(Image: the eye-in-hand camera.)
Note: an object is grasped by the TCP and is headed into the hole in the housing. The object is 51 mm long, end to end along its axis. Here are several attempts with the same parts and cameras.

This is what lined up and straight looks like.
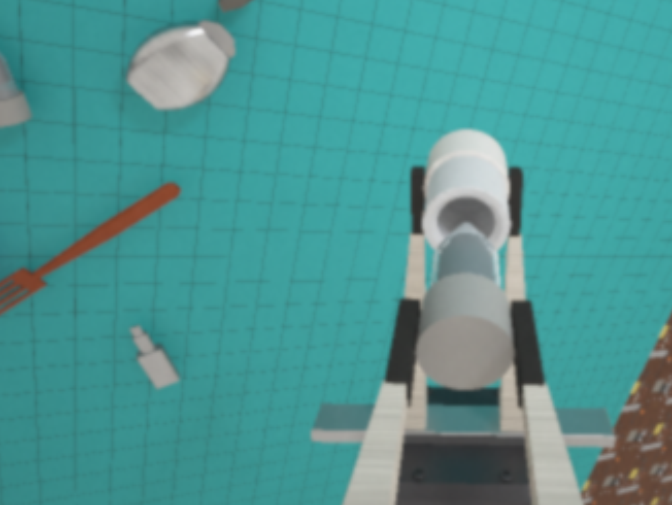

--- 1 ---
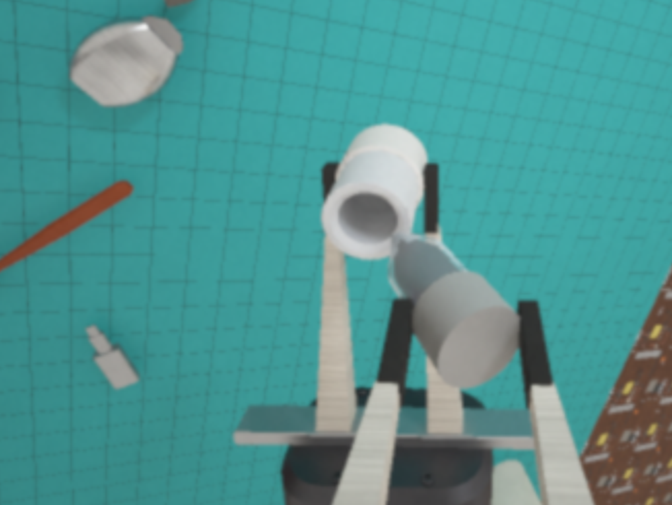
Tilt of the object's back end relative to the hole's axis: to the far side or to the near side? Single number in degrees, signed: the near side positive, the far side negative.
10

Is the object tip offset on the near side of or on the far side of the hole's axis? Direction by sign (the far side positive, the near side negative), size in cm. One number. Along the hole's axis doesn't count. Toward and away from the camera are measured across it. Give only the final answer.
0.09

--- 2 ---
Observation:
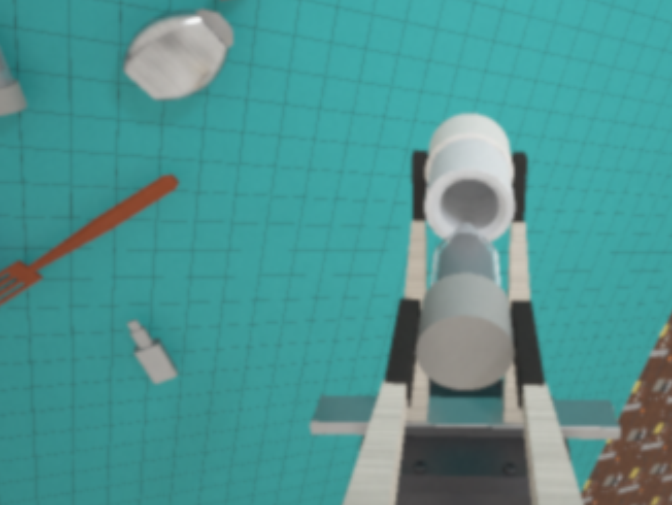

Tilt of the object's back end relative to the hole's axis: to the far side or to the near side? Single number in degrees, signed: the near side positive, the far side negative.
0

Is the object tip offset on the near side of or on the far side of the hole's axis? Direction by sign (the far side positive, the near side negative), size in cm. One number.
0.69
